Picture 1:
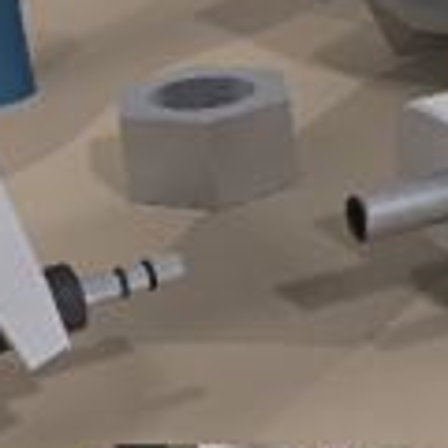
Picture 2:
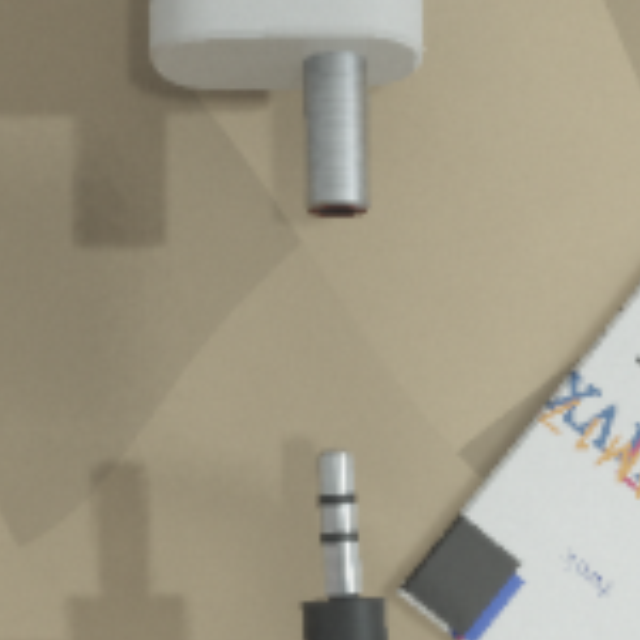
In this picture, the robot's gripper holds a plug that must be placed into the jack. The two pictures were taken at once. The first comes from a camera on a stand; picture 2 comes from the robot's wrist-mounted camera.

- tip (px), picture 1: [182, 264]
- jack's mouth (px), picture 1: [356, 219]
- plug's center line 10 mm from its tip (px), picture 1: [104, 287]
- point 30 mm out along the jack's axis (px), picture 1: [127, 278]
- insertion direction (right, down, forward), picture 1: [0.87, -0.29, 0.39]
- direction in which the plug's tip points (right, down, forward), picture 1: [0.85, -0.32, 0.42]
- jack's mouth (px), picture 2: [337, 211]
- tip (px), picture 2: [333, 450]
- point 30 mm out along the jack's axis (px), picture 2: [342, 527]
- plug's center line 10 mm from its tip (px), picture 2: [340, 556]
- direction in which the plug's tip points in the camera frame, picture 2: [-0.06, -0.99, 0.09]
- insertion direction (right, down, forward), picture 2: [-0.01, -1.00, 0.09]
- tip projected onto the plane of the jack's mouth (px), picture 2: [330, 212]
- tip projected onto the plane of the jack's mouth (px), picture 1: [354, 220]
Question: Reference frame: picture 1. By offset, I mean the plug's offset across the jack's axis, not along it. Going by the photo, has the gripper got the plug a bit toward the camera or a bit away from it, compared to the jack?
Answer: A bit away from the camera, 0.8 mm.
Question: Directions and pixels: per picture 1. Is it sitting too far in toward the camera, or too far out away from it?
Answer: Too far out away from it
